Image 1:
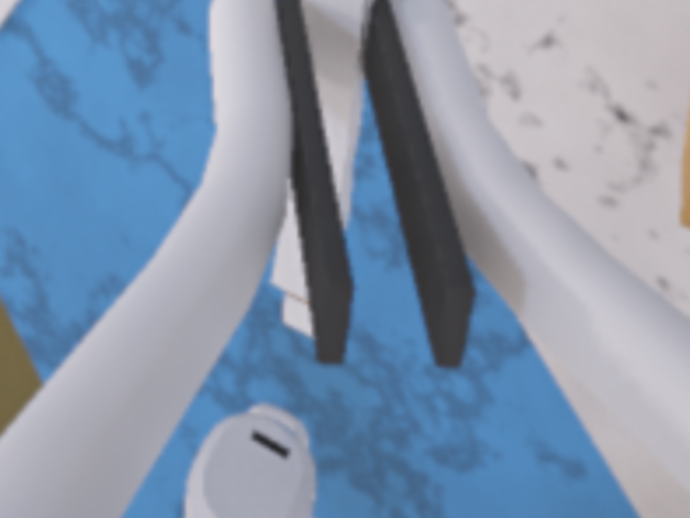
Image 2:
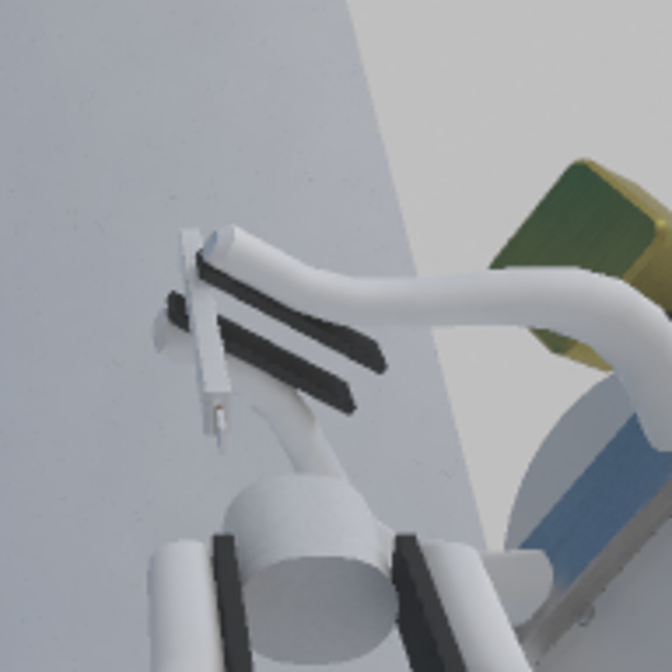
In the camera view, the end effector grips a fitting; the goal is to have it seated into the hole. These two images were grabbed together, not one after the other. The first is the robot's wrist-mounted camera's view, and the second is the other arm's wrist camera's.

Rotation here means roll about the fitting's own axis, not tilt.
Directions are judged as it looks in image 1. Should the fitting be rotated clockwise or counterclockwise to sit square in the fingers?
counterclockwise
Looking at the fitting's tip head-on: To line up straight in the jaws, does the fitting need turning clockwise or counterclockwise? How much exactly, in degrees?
31° clockwise
